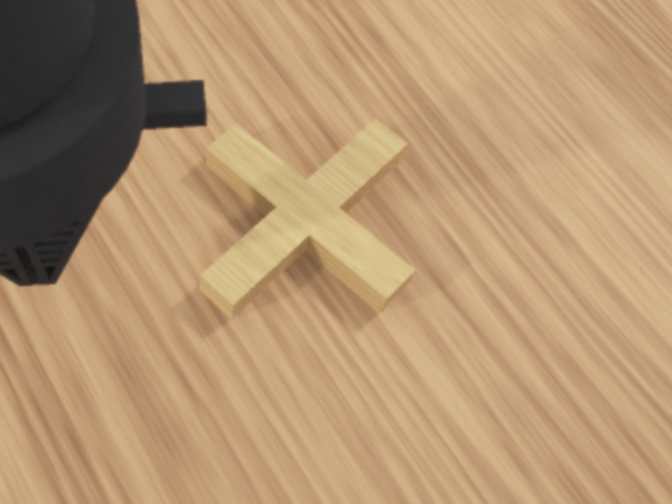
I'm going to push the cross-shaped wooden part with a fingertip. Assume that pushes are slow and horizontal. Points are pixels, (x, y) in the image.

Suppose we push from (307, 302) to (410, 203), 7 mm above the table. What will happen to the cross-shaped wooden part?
It slides, and turns counterclockwise by about 50° (seen from above).
